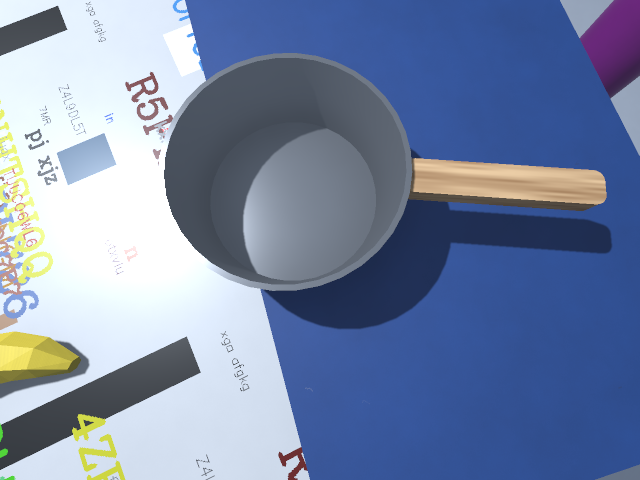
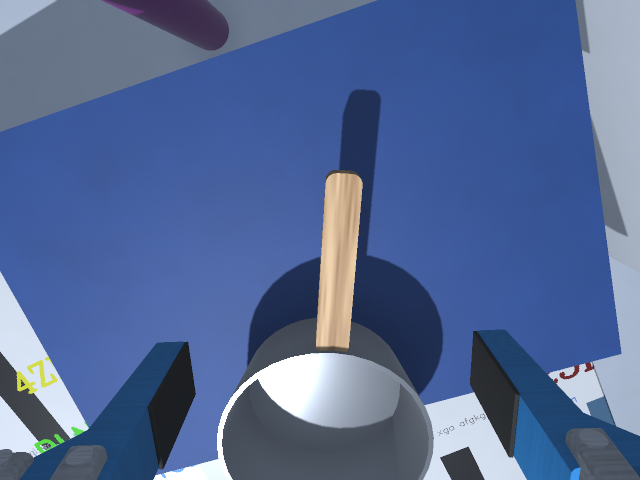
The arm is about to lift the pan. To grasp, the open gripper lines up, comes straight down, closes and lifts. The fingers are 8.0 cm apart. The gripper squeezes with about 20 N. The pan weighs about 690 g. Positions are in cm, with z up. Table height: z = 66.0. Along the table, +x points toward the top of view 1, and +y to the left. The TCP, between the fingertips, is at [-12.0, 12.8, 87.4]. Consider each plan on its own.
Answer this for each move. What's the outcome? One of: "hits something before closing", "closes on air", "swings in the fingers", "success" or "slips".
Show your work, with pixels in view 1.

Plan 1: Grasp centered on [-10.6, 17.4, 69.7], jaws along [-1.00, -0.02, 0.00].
Open fingertips: [452, 114] and [463, 222]
Their height above the table: 3.7 cm
Way in: clear.
The fingers overlap it by 2.8 cm from their tips.
Width at the pads: 2.2 cm
Once gripped, the pads press on it head-on.
Weight: about 690 g
Center of mass: [299, 188], 11.1 cm horizontally from the middle of where it's gripped
That's more twist than the pads can resist.
Answer: swings in the fingers

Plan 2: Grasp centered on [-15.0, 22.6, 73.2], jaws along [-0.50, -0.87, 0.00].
Open fingertips: [334, 181] and [457, 248]
Their height above the table: 7.2 cm
Way in: clear.
Between the pads: nothing. They close 0.4 cm short of it.
Answer: closes on air
